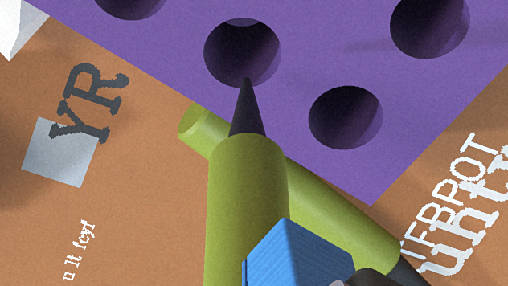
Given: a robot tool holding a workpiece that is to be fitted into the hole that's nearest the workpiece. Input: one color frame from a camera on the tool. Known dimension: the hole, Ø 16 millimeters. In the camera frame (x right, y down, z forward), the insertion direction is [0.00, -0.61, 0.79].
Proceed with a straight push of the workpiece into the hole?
Yes. It's lined up and straight, so guide it straight in.
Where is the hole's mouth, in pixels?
x=242, y=53
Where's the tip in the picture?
x=246, y=81
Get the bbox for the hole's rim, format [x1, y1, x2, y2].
[203, 17, 281, 88]
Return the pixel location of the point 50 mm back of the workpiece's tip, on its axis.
x=248, y=237
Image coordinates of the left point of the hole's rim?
x=203, y=54
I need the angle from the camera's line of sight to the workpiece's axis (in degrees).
29°
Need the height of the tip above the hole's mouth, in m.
0.0096 m
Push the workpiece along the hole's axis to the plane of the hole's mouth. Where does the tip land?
x=246, y=57
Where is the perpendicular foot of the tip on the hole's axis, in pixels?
x=242, y=76
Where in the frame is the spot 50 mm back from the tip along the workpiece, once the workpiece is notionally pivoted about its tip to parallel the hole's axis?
x=248, y=237
